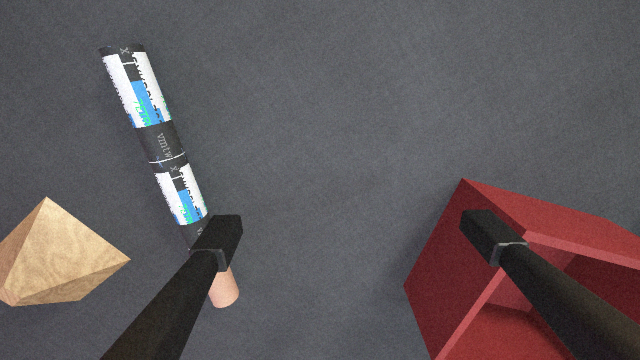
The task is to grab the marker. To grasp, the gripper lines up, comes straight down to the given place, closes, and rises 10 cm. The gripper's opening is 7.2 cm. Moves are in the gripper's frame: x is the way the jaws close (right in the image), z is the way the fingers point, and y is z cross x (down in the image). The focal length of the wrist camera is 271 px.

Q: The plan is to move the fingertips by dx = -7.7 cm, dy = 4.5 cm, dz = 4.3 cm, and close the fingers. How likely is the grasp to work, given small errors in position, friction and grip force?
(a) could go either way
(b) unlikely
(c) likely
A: b

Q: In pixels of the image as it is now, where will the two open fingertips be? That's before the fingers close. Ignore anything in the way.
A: (131, 254) and (264, 251)

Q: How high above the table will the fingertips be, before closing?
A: 1.3 cm

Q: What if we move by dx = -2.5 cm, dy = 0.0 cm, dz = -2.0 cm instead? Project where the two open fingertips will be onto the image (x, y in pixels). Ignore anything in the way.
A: (127, 268) and (401, 262)

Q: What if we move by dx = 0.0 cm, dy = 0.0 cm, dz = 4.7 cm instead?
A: (266, 170) and (413, 167)

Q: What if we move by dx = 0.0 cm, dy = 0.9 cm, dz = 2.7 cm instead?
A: (260, 206) and (426, 203)

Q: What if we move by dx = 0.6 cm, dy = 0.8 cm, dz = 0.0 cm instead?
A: (262, 244) and (472, 239)

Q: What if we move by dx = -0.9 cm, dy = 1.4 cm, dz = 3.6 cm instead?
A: (245, 207) and (397, 203)

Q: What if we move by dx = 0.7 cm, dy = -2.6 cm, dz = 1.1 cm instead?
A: (260, 138) and (478, 133)

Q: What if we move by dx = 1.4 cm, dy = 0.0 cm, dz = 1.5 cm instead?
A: (289, 201) and (477, 197)
